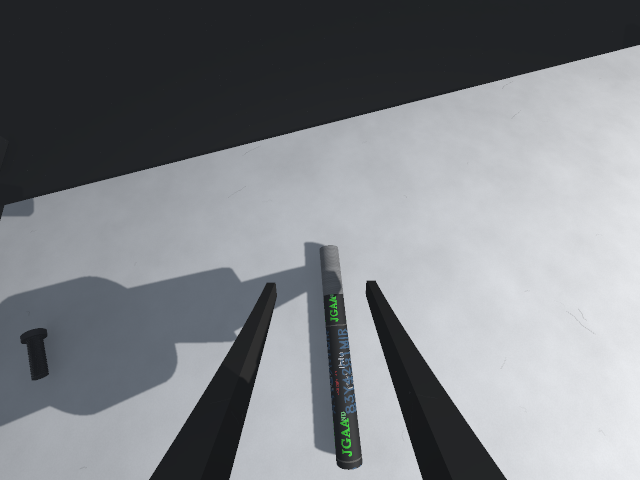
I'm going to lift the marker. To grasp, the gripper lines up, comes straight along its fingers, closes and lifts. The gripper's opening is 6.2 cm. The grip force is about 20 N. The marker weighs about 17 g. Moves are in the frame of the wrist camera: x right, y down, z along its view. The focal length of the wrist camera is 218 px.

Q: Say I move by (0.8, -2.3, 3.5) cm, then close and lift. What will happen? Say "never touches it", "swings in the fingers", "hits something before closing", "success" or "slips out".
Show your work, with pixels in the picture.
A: Open fingertips: (293, 252) and (366, 251)
Their height above the table: 1.0 cm
Way in: clear.
The fingers overlap it by 1.4 cm from their tips.
Width at the pads: 1.6 cm
Once gripped, the pads press on it head-on.
Weight: about 17 g
Center of mass: (337, 336)
The pads can hold that.
Answer: success

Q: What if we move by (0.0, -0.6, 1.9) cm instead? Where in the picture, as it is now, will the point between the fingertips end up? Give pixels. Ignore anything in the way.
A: (321, 275)

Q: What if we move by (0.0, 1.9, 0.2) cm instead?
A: (321, 314)

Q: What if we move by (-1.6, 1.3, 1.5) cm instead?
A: (299, 300)

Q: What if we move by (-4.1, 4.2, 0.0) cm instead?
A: (262, 348)
